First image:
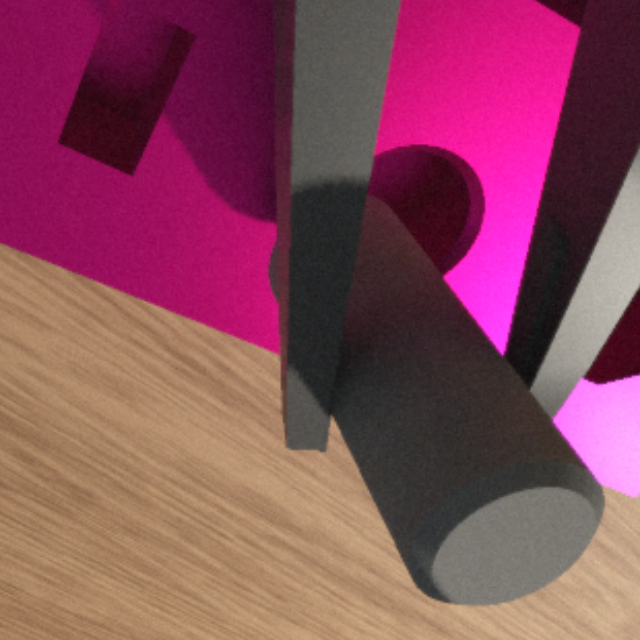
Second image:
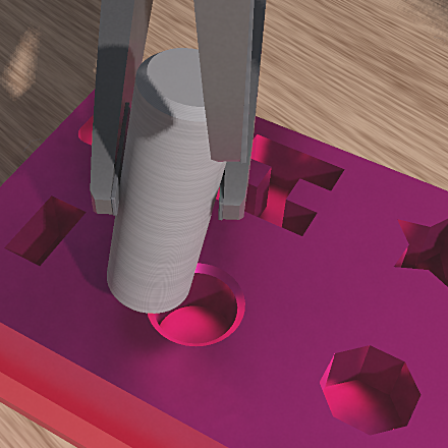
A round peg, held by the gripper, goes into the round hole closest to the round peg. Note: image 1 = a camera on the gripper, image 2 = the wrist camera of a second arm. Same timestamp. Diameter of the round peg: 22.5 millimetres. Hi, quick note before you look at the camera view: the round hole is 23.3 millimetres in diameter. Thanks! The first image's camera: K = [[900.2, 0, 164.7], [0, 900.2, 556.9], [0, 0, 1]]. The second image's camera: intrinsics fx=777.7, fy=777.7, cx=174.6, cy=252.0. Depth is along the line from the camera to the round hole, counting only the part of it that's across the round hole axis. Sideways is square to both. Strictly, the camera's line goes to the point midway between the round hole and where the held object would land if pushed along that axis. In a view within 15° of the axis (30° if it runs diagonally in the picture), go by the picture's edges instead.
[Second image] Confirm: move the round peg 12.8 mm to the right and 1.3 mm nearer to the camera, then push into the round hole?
No. Swing the round peg's tail end 10° to the left and 3° nearer to the camera, pivoting on its tip. Then make that move, and slide it straight in.
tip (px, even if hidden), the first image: (332, 254)
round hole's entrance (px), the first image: (402, 224)
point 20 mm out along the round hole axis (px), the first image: (423, 291)
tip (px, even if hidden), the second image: (147, 282)
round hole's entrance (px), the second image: (195, 303)
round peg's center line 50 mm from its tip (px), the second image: (177, 146)
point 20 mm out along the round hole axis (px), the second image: (196, 260)
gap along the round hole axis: 8.7 mm
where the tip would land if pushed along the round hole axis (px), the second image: (149, 300)
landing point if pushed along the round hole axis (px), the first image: (326, 226)
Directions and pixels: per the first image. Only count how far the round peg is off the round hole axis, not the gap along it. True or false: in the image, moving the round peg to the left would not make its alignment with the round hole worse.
False
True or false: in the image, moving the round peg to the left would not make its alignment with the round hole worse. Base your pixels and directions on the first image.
False
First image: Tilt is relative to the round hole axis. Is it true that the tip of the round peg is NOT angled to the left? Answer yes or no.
no
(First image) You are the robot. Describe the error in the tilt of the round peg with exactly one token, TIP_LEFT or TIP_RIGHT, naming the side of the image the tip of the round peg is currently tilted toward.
TIP_LEFT
